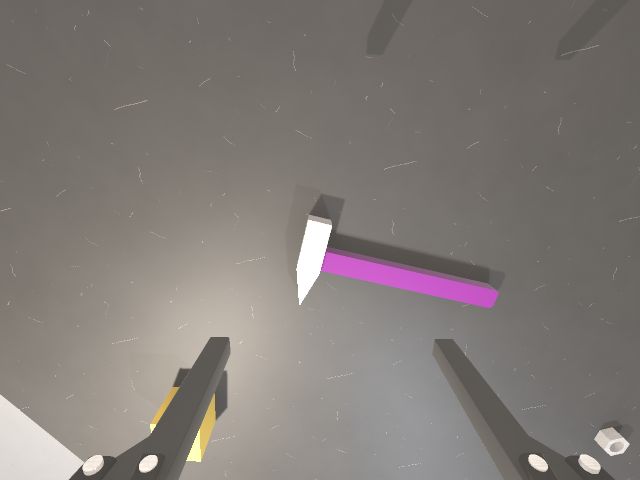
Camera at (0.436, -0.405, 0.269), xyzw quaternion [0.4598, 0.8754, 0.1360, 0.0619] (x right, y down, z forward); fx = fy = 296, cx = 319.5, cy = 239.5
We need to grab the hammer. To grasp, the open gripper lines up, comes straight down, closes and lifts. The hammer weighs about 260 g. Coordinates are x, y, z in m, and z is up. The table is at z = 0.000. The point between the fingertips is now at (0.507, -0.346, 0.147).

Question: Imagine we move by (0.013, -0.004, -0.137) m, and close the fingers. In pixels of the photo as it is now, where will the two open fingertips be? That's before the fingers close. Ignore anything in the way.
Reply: (259, 260) and (365, 261)

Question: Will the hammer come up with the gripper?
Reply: No.

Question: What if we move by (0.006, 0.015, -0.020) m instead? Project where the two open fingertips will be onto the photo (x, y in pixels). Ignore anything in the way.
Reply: (258, 343) and (433, 344)

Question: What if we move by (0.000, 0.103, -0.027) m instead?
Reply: (384, 395) and (537, 396)
